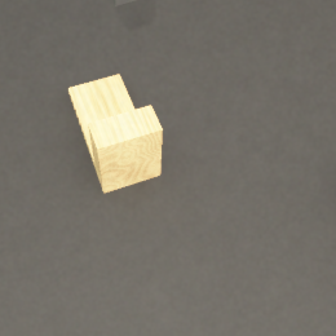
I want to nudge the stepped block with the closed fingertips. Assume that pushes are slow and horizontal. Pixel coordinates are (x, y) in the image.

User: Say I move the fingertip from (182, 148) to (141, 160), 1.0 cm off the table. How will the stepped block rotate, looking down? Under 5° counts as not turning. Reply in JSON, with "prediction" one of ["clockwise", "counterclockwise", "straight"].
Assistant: {"prediction": "clockwise"}
